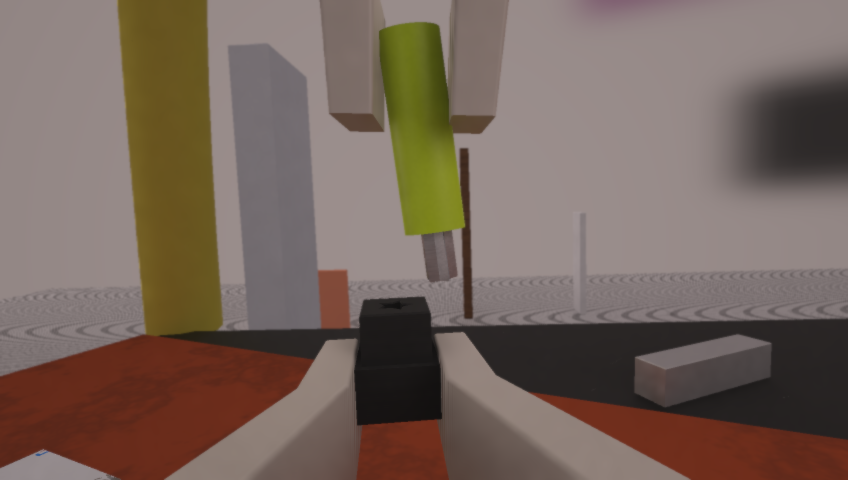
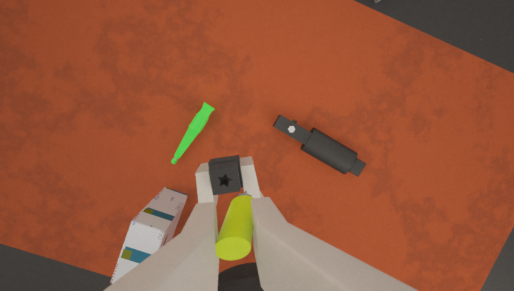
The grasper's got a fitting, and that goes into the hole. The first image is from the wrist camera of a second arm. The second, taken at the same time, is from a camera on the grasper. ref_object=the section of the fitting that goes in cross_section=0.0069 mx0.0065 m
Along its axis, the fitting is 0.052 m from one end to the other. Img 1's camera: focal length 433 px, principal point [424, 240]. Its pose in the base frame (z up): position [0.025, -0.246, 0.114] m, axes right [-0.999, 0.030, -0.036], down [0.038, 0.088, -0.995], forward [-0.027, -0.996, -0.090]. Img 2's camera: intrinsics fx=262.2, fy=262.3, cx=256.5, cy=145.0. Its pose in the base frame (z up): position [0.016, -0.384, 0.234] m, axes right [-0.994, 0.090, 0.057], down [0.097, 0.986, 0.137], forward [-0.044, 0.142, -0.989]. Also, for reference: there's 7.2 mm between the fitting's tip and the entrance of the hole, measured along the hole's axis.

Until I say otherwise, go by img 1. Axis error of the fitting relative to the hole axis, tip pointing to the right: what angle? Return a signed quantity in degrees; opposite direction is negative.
6

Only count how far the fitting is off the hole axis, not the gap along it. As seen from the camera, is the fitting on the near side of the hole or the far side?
near

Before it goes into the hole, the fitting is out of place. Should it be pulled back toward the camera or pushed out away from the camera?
Pushed out
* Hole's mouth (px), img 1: [394, 305]
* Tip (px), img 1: [441, 278]
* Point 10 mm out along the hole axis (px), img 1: [392, 262]
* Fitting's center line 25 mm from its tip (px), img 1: [425, 162]
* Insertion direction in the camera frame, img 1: [0.04, 0.99, 0.10]
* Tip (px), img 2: [245, 196]
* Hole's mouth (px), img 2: [224, 180]
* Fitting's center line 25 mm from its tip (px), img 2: [240, 216]
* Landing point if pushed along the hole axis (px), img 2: [245, 191]
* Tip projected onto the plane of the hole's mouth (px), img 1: [442, 311]

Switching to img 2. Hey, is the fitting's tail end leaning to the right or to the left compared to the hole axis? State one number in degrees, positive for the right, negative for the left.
-6

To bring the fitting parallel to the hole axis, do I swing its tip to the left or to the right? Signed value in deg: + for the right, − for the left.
-6
